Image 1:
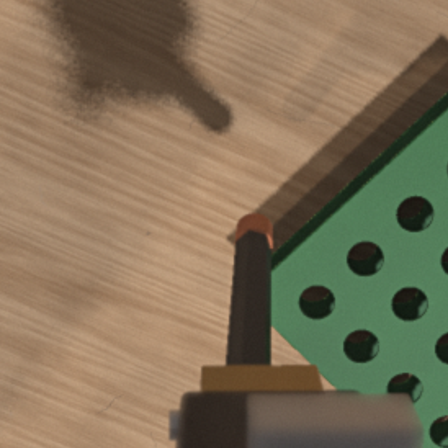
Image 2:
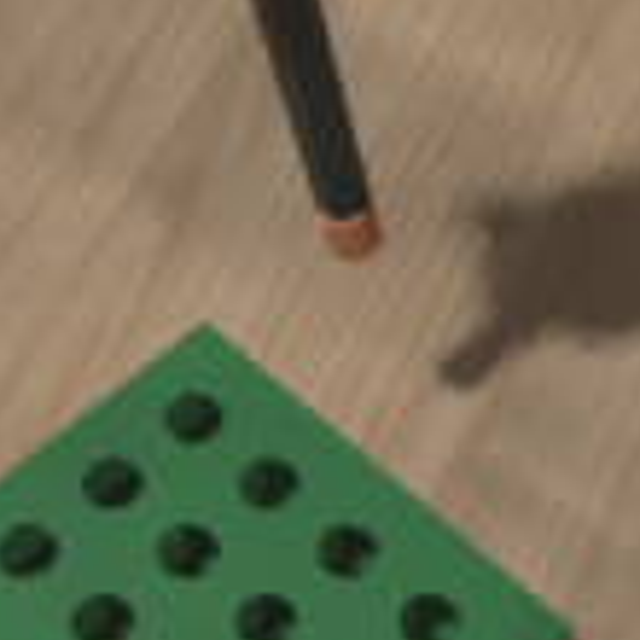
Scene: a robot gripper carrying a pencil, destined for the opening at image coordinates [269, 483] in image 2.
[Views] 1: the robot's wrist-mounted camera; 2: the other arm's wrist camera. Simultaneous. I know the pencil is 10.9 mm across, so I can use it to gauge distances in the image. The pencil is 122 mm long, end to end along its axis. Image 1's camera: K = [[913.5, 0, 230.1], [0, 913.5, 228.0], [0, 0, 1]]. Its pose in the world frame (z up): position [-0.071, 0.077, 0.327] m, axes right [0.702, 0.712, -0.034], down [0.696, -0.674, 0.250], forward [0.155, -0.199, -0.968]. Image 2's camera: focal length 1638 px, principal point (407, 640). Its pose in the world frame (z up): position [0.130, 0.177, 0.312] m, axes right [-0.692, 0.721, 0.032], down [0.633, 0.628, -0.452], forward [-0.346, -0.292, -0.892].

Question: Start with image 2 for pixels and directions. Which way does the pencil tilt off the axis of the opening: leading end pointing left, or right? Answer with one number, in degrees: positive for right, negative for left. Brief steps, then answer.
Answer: Leading end at (356, 243)
50 mm back along its center line: (299, 48)
If it were straight, that would be at (357, 45)
The difference has a component of 58.3 px left
At about 5.93 px/mm, that's 58.3 / 5.93 = 9.8 mm
Its tail end leans asin(9.8 / 50) = 11° that way, so its leading end points right
Answer: 11
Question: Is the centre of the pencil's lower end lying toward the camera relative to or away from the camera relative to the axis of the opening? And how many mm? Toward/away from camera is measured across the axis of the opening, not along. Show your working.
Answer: Image 2: leading end at (356, 243), opening at (269, 483)
Image 1: leading end at (254, 227), opening at (365, 258)
Let g be the gap along the axis, d the offset away from image 2's camera, and s the offset to the right in image 2
s ≈ 18.7 mm
In image 2 it looks 45.3 mm out along the axis: 0.54 g + 0.84 d - 0.04 s = 45.3
In image 1 it looks -27.6 mm across the axis (right is positive): -0.94 d + 0.35 s = -27.6
Solving: g = 28.8 mm, d = 36.3 mm
Answer: Away, 36.3 mm
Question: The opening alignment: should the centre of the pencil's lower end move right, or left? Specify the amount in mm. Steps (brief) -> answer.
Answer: Leading end at (356, 243), opening at (269, 483)
Gap along the axis ≈ 28.6 mm
Pushed straight in, it lands at (355, 334)
Its miss has a component of 90.8 px right
Scale that way ≈ 4.86 px/mm
Offset = 90.8 / 4.86 = 18.7 mm
Answer: Left, 18.7 mm
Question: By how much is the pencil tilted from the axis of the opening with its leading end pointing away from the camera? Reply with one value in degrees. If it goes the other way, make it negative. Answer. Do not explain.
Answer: -1
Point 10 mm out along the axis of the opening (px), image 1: (368, 267)
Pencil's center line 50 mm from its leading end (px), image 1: (250, 314)
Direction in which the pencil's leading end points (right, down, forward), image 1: [0.04, -0.44, 0.90]
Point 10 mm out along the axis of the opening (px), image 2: (267, 455)
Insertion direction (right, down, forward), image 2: [-0.03, 0.45, 0.89]
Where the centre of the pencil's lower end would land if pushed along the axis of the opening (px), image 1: (255, 206)
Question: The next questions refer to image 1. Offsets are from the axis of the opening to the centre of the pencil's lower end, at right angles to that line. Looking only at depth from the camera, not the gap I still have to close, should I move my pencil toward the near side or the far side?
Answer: Toward the far side.
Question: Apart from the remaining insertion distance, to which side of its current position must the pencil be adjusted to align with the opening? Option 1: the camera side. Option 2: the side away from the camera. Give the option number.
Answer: 2
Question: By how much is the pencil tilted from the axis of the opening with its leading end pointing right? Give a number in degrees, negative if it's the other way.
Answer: 3
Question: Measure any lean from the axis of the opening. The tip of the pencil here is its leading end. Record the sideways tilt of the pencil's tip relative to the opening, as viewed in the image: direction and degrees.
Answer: Right, 3°
